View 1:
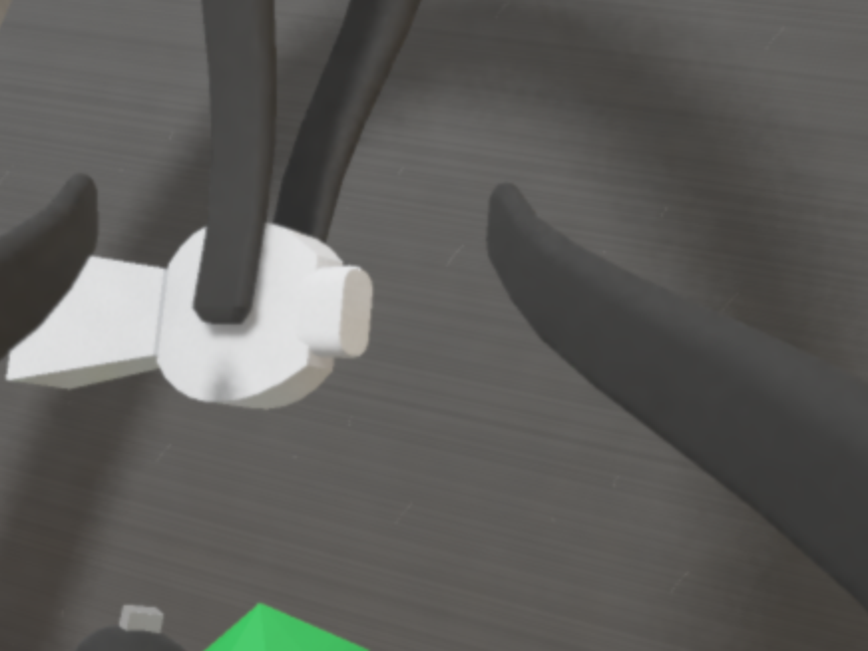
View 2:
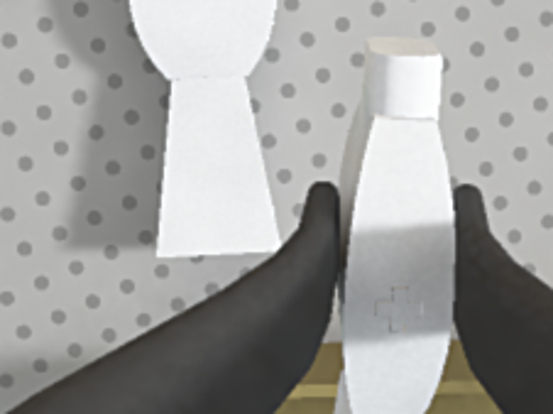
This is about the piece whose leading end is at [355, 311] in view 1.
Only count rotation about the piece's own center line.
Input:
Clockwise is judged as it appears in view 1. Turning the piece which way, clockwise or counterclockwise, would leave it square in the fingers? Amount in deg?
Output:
Clockwise, 4°
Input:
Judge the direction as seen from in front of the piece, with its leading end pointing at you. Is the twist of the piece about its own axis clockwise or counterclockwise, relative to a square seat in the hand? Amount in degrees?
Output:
Counterclockwise, 4°
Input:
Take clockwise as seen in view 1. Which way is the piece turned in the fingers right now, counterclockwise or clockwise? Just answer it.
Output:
Counterclockwise
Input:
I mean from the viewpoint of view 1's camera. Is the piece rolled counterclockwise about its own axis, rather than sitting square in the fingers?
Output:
Yes
